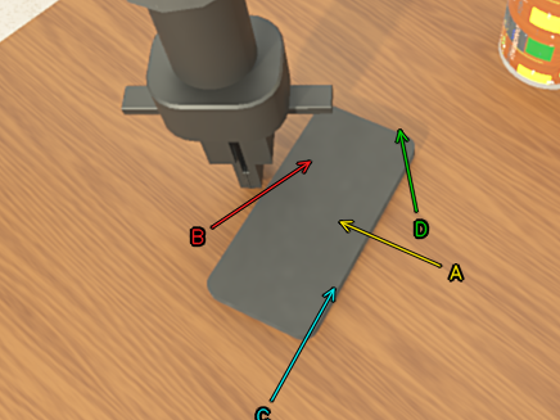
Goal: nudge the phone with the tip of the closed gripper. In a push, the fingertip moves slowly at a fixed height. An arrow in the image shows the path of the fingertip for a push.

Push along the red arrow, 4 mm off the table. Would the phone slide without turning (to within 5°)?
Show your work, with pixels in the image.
The push goes from (212, 227) to (309, 162).
In the image, it goes mostly right.
The center of mass is at (316, 214).
The push's line passes above the center of mass.
Pushing right, above the center of mass, turns it clockwise.
Answer: No.
